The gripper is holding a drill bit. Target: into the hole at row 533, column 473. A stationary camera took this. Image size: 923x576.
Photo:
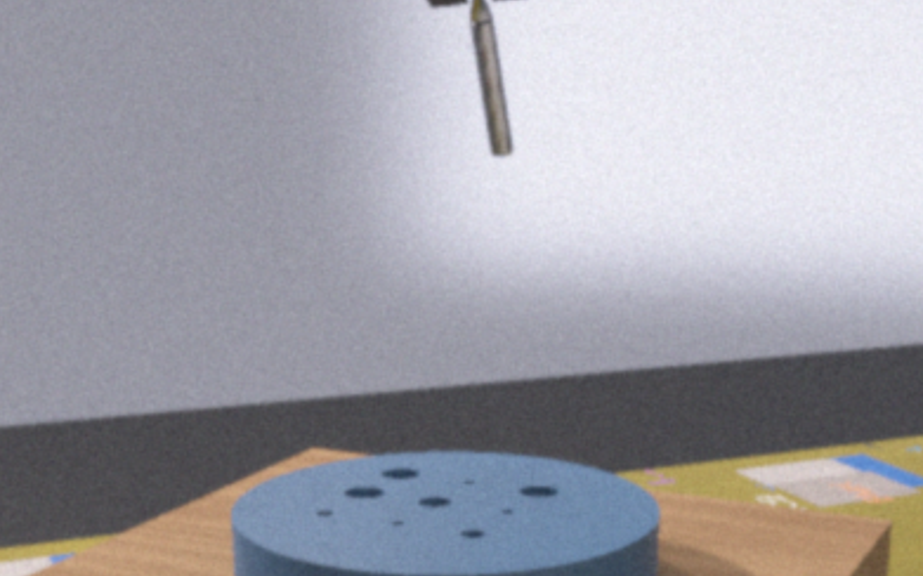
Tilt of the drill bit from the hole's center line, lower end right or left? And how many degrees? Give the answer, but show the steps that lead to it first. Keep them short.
Lower end at [502, 154]
20 mm back along its center line: [486, 53]
If it were straight, that would be at [502, 50]
The difference has a component of 16.2 px left
At about 5.13 px/mm, that's 16.2 / 5.13 = 3.2 mm
Its rear end leans asin(3.2 / 20) = 9° that way, so its lower end points right
Answer: right, 9°
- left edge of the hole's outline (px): [460, 533]
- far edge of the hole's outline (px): [473, 530]
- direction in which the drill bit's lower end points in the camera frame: [0.12, 0.87, 0.48]
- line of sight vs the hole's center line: 72°
